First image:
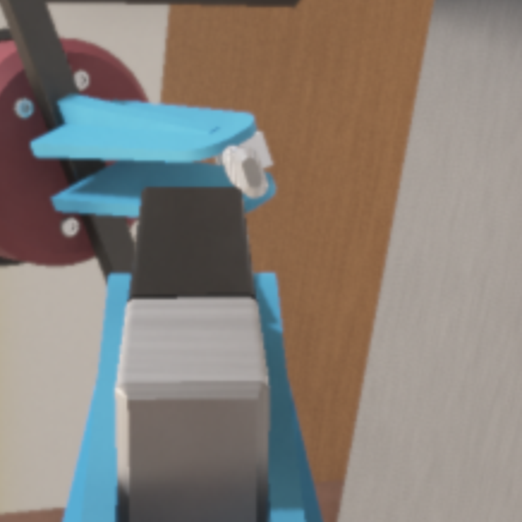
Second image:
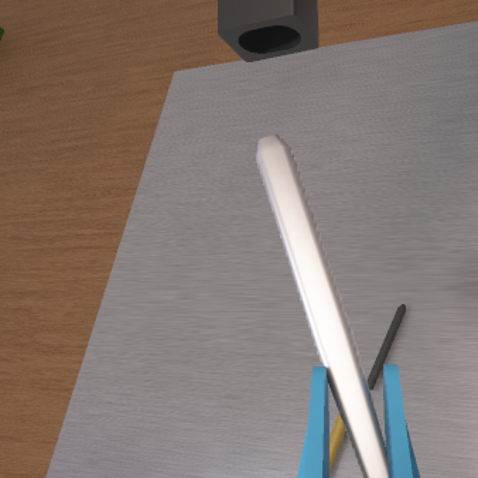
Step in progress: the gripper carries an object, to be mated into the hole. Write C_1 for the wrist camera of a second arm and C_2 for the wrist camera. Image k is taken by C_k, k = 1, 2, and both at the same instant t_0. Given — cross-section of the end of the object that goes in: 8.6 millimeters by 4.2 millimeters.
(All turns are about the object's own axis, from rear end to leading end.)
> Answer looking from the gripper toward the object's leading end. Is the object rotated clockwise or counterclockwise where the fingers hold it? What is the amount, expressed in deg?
1 degree counterclockwise
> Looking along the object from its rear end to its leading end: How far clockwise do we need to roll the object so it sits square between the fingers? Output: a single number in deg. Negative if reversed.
1
